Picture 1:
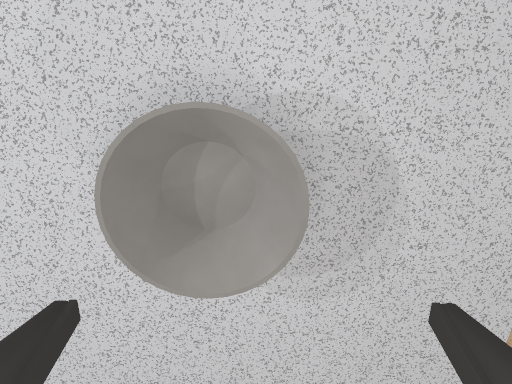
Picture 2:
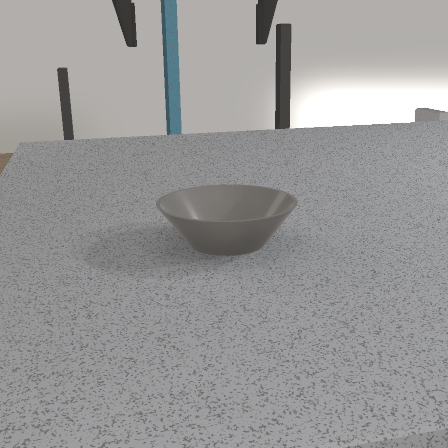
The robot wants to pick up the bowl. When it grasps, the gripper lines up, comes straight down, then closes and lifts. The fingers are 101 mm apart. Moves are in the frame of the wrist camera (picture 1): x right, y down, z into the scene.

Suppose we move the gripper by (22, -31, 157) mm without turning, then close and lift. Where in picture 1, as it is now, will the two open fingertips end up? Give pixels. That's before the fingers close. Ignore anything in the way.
(212, 195) and (366, 196)

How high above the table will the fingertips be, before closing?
23 mm

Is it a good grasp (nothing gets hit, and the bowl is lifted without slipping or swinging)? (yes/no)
no
